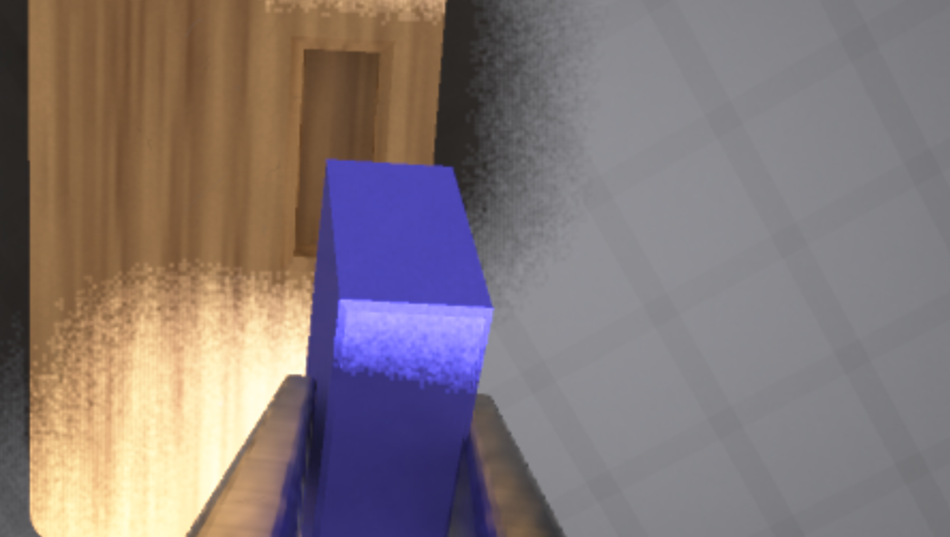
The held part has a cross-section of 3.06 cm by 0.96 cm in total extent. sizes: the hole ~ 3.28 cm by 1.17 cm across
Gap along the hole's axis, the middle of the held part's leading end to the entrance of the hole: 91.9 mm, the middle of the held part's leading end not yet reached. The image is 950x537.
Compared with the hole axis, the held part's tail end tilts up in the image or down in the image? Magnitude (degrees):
Down, 17 degrees

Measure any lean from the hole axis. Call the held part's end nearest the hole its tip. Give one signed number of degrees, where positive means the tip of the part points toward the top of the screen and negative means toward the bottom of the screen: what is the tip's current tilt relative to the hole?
17

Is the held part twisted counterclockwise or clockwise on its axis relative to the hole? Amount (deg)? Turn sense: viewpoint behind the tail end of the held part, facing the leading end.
Clockwise, 2 degrees

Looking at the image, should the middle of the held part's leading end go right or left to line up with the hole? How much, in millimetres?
Left, 4 mm

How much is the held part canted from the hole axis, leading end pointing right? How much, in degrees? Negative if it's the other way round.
-4

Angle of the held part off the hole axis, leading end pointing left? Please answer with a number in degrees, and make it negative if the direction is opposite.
4

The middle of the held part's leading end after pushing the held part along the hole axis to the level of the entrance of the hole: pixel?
[362, 160]

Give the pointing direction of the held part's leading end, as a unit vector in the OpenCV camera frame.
[0.00, -0.52, 0.86]

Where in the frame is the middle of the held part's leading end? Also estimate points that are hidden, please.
[367, 327]

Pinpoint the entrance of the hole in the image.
[335, 158]

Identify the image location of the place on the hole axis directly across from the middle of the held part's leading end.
[317, 324]

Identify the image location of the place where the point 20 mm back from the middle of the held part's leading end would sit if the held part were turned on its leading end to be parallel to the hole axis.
[369, 411]
